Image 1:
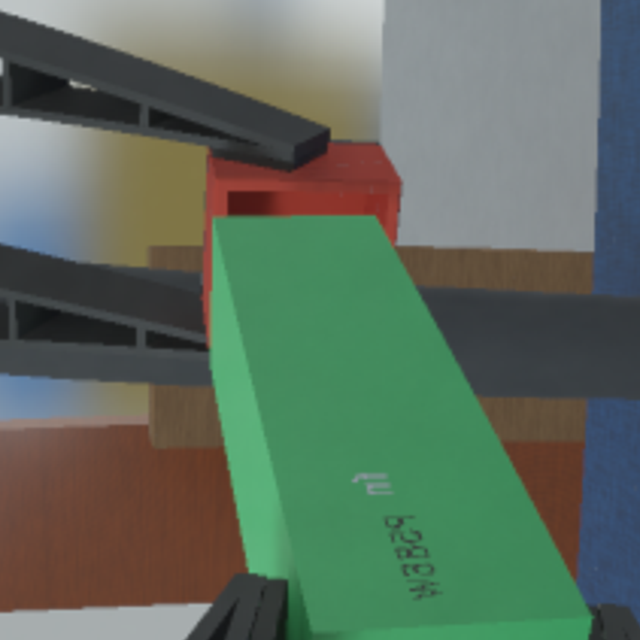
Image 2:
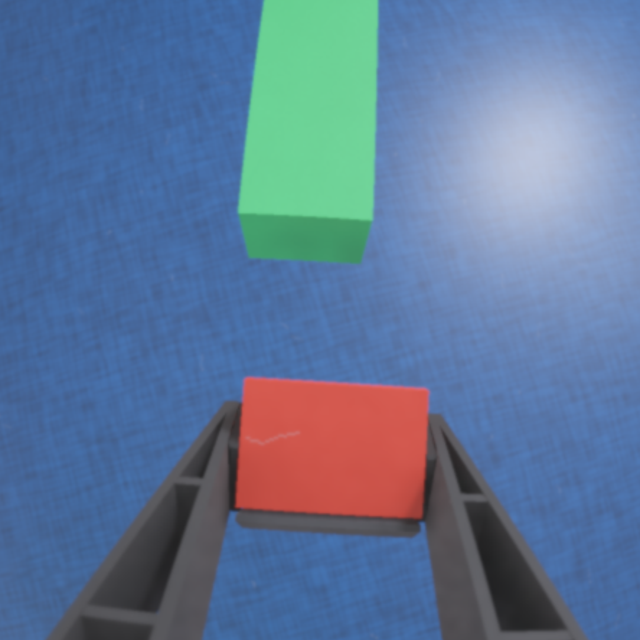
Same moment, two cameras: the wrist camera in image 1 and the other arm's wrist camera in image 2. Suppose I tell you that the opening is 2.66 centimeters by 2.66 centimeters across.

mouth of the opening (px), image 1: [303, 266]
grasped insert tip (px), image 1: [291, 290]
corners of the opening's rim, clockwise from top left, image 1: [227, 190], [389, 194], [374, 338], [221, 337]
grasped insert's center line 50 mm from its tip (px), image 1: [348, 459]
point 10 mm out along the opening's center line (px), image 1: [310, 289]
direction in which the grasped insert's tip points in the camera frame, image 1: [-0.18, -0.59, 0.79]
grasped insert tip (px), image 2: [305, 240]
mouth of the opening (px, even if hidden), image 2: [334, 393]
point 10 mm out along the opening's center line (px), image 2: [337, 341]
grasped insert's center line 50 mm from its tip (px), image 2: [319, 37]
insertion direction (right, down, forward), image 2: [-0.06, 0.99, -0.08]
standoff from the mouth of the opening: 28.3 mm
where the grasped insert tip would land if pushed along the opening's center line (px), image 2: [294, 387]
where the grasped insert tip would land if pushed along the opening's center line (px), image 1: [272, 224]
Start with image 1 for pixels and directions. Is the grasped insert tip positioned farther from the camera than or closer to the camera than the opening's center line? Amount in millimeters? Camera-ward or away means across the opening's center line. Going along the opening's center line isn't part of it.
closer, 8.8 mm
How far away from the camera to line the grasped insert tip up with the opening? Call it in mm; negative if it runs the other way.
8.8
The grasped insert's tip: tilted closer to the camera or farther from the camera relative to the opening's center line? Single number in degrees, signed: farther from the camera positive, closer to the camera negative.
0
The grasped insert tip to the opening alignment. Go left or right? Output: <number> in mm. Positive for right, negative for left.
2.9
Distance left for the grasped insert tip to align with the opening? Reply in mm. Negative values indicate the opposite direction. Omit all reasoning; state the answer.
-2.9
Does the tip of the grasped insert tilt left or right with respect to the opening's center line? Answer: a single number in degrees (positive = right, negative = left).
-1
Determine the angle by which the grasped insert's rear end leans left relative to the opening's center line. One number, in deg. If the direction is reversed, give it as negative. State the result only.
-1
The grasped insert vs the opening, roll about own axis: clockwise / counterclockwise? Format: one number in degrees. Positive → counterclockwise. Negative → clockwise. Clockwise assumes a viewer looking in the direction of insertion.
1
